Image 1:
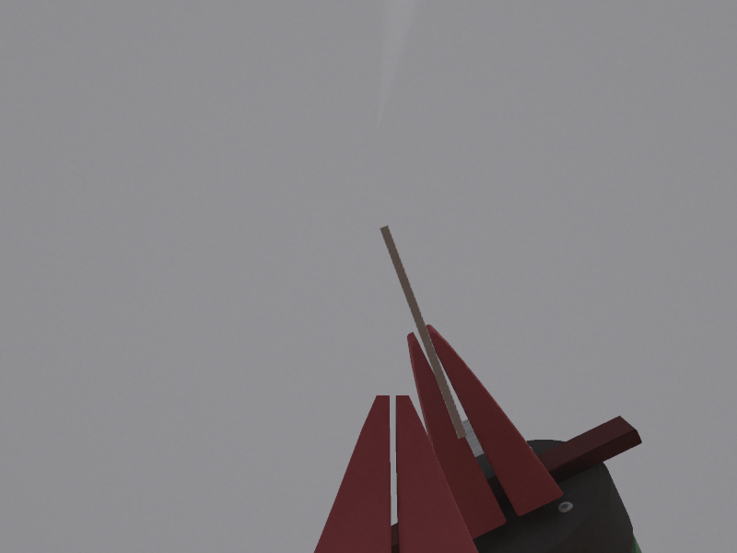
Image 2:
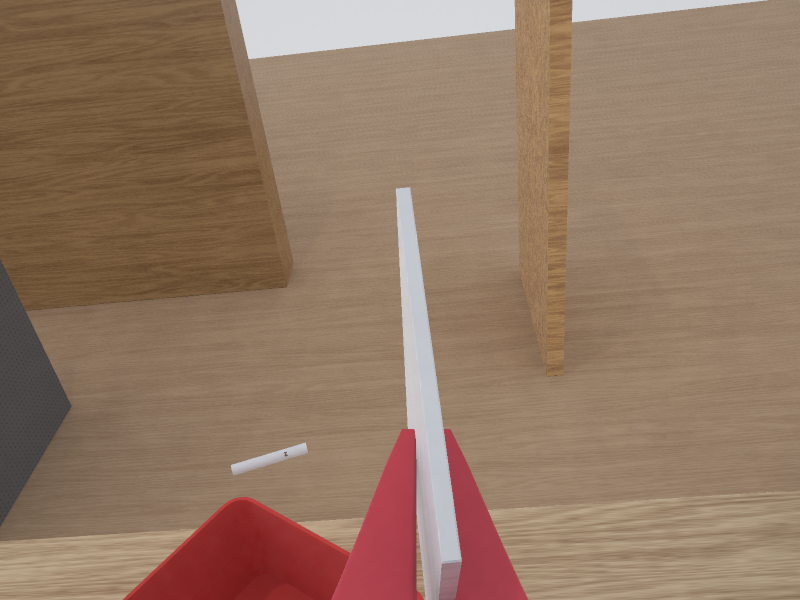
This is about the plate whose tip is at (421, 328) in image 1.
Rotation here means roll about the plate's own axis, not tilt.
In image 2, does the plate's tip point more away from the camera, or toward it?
Away

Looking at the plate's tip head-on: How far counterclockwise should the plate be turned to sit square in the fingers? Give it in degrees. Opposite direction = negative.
6
